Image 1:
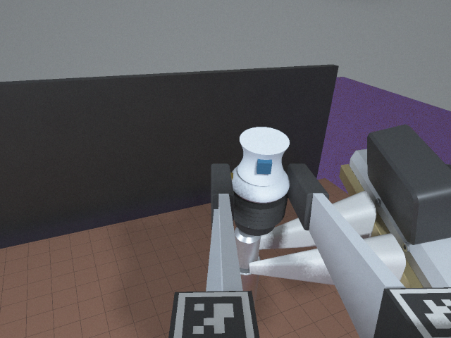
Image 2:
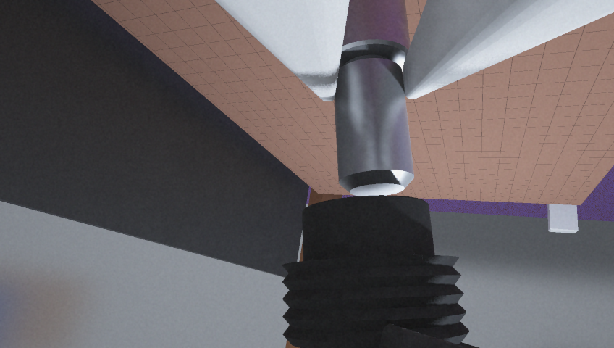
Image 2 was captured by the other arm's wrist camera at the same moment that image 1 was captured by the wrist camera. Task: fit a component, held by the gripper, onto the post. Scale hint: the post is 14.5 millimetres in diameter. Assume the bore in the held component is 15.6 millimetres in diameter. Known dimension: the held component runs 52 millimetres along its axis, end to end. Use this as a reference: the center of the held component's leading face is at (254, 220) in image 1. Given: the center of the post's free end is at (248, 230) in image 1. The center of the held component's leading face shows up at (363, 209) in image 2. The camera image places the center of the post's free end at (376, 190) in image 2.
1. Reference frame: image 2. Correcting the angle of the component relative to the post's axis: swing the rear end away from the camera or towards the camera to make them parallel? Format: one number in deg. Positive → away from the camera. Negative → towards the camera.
0

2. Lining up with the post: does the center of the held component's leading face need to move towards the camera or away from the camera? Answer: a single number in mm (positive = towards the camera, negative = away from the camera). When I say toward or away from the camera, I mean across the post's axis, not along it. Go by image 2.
-4

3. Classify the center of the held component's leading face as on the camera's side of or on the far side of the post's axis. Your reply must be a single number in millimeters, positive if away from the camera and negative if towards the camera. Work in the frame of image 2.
-4
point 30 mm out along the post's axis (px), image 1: (252, 188)
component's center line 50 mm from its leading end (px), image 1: (264, 143)
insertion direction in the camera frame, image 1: [-0.03, 0.78, 0.63]
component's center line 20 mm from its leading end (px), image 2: (372, 327)
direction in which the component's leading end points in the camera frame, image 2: [-0.03, -0.96, 0.28]
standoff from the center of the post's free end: 4 mm
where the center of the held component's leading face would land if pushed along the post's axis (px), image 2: (362, 186)
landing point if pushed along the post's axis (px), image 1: (254, 225)
